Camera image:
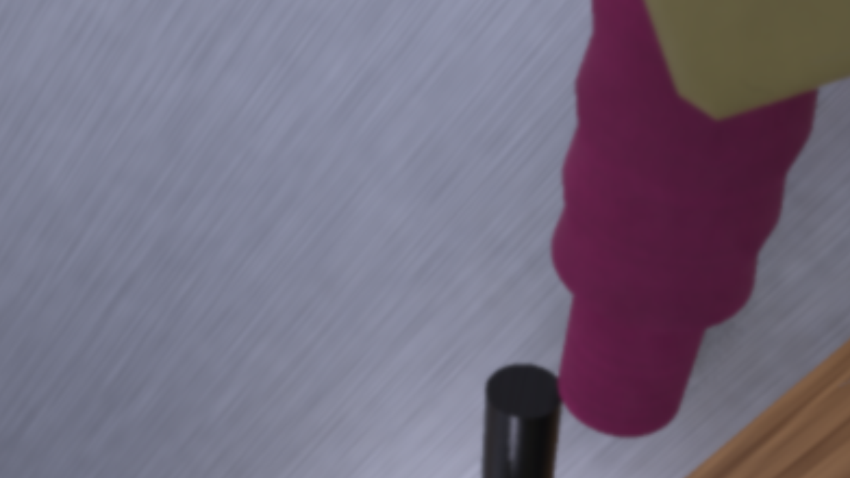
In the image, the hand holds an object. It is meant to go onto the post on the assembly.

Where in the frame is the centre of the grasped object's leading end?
[619, 388]

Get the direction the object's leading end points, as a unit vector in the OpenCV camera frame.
[-0.10, 0.69, 0.72]

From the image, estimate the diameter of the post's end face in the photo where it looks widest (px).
79 px

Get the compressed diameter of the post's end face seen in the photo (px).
55 px

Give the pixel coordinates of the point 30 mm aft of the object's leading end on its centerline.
[669, 191]

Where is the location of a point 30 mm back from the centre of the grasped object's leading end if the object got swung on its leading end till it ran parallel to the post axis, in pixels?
[655, 169]

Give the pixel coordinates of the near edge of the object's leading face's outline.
[615, 438]

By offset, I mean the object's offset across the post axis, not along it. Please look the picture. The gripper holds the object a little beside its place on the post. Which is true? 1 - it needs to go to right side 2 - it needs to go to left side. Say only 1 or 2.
2

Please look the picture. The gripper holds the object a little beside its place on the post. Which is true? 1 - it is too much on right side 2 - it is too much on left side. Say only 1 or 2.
1

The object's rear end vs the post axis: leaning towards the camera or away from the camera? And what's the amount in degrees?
Towards, 6.5°

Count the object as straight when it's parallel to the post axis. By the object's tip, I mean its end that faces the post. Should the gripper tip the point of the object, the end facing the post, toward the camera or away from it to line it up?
Toward the camera

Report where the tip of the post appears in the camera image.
[524, 390]

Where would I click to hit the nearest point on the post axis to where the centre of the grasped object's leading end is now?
[525, 383]

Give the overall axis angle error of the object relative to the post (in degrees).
7.1°
